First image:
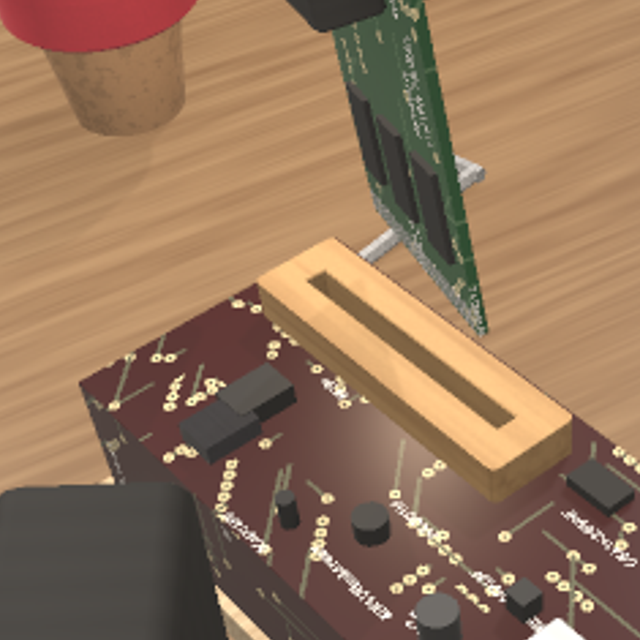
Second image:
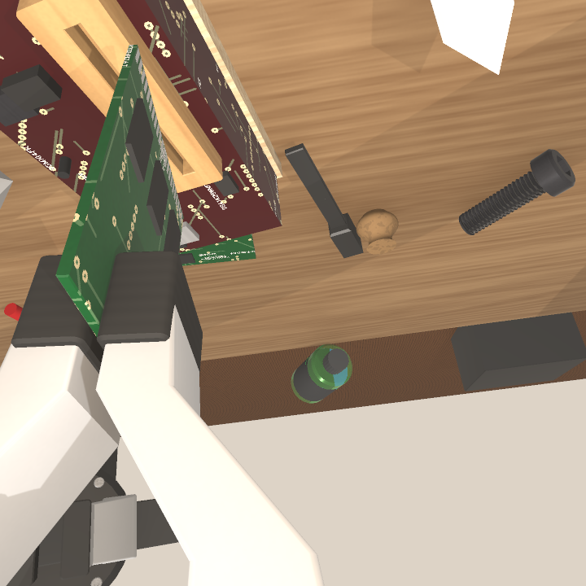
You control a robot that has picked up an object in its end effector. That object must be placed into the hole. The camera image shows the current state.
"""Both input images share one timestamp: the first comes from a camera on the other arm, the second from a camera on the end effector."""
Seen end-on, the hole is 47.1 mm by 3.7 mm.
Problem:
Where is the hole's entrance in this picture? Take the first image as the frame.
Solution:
[406, 345]
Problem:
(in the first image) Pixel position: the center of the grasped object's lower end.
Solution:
[428, 267]
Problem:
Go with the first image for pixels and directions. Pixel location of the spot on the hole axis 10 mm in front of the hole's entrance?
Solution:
[400, 294]
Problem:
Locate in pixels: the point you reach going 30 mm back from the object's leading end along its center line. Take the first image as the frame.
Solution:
[385, 75]
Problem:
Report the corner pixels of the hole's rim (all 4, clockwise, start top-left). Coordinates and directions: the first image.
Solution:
[306, 280], [324, 270], [515, 416], [497, 428]
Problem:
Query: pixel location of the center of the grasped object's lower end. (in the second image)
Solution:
[161, 145]
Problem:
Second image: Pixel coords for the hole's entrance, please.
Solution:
[141, 114]
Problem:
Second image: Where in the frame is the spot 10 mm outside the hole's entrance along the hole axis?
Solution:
[139, 145]
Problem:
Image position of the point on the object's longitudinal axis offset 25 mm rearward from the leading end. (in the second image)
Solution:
[145, 225]
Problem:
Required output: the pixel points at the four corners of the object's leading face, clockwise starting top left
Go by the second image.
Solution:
[129, 46], [138, 45], [183, 215], [177, 215]
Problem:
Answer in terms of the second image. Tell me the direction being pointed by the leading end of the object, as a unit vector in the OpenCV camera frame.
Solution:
[-0.05, -0.81, 0.59]
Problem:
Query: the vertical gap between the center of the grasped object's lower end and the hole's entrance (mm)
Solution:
12.0 mm
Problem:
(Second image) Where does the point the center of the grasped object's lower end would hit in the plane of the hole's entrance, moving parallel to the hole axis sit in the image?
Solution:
[162, 106]
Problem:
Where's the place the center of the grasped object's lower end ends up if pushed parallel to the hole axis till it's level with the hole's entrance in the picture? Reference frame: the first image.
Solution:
[434, 328]
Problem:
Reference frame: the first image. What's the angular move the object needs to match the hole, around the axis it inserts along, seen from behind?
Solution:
18 degrees counterclockwise
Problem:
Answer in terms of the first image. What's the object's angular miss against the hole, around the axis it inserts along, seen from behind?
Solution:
18 degrees clockwise
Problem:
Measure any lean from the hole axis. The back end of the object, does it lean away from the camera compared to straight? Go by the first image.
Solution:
Yes
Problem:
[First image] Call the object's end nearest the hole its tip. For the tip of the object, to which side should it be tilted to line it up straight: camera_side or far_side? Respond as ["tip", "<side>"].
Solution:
["tip", "far_side"]
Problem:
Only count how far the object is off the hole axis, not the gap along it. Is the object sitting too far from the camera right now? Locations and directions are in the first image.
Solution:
Yes
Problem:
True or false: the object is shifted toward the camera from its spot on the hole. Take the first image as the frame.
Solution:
False
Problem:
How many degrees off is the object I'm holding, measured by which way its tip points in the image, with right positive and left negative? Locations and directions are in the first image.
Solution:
6°
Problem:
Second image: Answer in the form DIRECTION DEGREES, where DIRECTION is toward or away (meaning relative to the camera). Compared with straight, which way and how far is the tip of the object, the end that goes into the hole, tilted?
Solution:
away 9
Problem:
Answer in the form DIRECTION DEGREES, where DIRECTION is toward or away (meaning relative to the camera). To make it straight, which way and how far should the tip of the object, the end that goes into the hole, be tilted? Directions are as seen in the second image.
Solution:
toward 9
